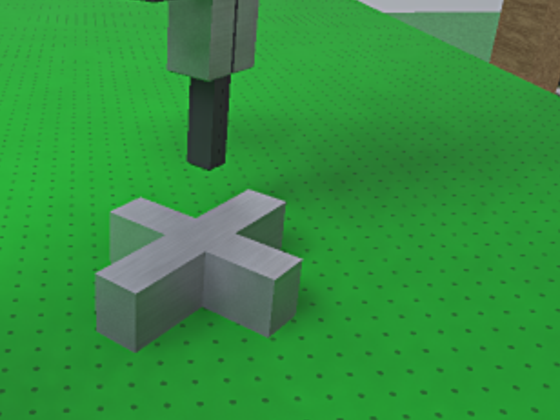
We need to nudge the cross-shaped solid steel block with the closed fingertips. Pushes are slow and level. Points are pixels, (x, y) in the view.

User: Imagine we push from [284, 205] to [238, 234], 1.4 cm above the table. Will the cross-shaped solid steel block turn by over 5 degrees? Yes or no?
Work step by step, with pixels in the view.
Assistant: In the view, it goes mostly left.
The center of mass is at [198, 261].
The push's line passes through the center of mass.
Pushing left, through the center of mass, slides it with almost no turn.
Answer: No
